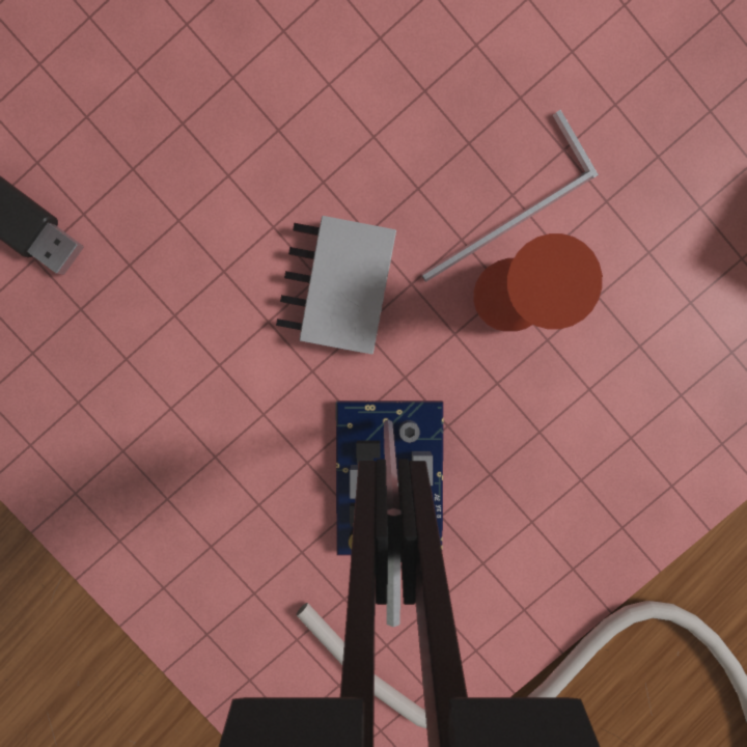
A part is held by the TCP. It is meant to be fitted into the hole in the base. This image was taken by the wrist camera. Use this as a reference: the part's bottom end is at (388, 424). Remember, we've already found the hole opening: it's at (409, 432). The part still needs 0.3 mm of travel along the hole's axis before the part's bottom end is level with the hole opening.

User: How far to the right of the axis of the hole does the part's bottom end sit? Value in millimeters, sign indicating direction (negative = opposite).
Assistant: -7.1
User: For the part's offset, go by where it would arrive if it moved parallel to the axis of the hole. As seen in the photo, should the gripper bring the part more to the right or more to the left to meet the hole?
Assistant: It should bring it more to the right.
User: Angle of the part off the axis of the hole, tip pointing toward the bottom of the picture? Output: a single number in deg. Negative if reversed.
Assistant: -7
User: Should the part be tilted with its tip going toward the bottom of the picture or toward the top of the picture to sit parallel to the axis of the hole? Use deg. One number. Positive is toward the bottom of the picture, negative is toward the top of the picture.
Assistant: 7
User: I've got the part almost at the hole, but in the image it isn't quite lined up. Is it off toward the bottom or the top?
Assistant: top
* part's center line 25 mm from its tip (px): (389, 450)
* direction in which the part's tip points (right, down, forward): [0.00, -0.19, 0.98]
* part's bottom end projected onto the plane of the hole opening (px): (388, 423)
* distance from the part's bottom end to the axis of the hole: 7.7 mm
